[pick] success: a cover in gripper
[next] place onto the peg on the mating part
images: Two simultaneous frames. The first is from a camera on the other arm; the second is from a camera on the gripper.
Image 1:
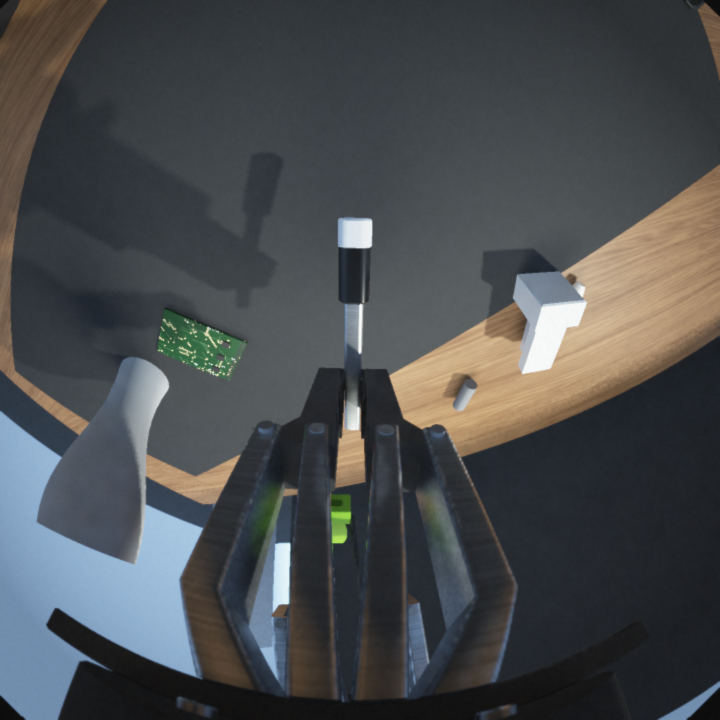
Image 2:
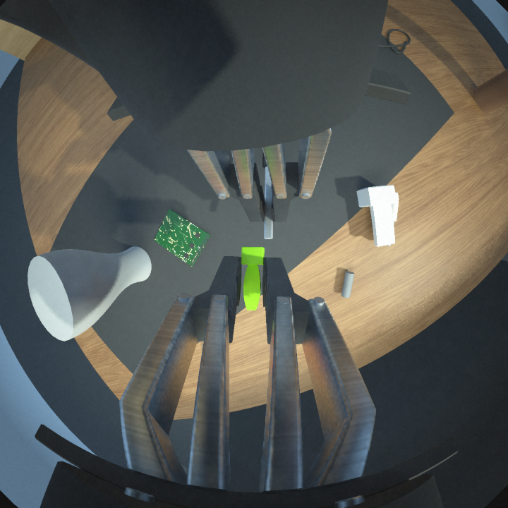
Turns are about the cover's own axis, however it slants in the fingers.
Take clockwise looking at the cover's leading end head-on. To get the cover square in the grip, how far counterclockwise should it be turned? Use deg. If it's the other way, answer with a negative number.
7
